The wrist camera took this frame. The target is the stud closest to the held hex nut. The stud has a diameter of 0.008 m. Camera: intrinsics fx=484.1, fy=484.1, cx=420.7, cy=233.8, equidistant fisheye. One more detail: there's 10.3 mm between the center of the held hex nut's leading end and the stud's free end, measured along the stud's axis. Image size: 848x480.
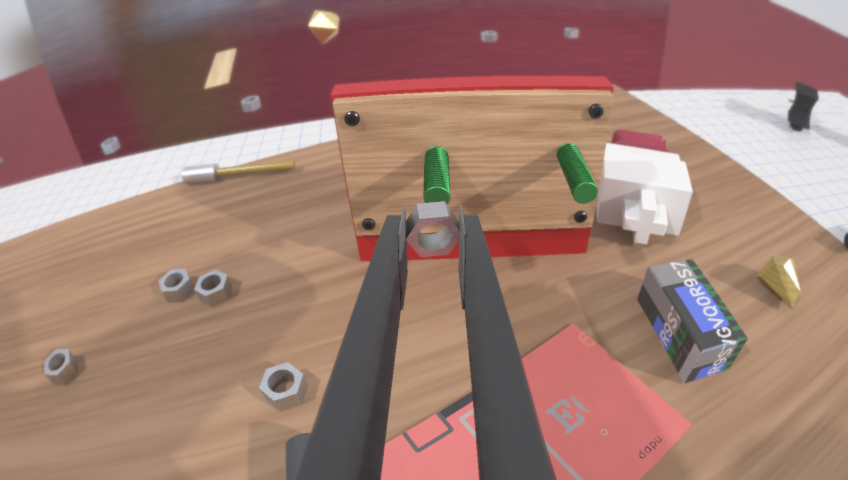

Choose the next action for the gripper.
Swing the held hex nut's back end 8° to the left, pivoting on its leading end. Shift the held hex nut 1.7 mm to the right. Then guide it straight on.
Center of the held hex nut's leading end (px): (430, 221)
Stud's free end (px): (436, 198)
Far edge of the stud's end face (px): (436, 209)
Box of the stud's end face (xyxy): [423, 187, 450, 209]
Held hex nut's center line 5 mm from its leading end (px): (433, 233)
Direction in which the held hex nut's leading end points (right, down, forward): [-0.11, -0.62, 0.77]
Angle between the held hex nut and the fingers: 19°
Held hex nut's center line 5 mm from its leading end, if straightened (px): (430, 233)
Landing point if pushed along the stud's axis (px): (431, 199)
